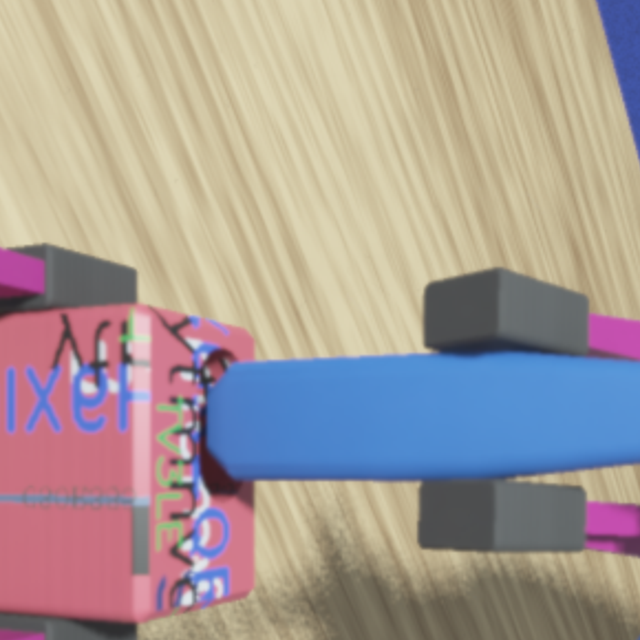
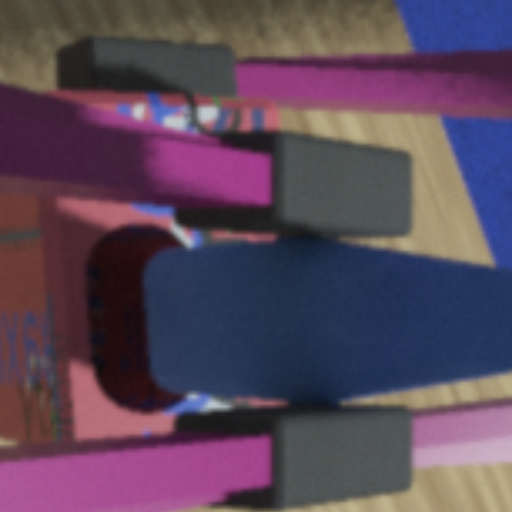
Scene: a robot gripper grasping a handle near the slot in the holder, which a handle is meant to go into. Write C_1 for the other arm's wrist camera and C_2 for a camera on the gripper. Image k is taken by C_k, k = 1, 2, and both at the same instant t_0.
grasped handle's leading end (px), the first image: (215, 421)
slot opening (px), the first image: (223, 425)
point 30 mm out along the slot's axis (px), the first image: (414, 421)
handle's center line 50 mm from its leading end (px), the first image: (559, 414)
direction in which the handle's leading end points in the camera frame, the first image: [-0.92, 0.00, 0.39]
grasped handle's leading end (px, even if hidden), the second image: (166, 320)
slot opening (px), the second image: (145, 318)
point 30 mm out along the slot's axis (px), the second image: (249, 318)
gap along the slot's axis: 0 mm
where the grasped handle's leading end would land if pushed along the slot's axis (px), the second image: (165, 320)
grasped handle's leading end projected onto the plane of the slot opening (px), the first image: (214, 421)

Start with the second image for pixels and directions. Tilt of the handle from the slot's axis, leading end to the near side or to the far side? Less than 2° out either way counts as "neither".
neither

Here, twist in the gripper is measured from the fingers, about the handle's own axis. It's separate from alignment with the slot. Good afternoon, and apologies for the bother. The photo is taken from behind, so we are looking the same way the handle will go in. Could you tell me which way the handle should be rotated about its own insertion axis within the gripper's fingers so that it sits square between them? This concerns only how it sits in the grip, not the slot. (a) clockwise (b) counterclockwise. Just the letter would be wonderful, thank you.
a

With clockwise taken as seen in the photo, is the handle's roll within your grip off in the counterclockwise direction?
Yes

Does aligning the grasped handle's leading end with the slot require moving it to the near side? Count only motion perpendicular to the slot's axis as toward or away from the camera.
yes

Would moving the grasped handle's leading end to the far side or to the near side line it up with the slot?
near side

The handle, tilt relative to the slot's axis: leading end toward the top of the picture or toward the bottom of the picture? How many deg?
0.0°

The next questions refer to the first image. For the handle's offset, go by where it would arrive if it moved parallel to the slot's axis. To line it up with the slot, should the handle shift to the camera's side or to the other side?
the other side

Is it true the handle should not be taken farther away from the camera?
No
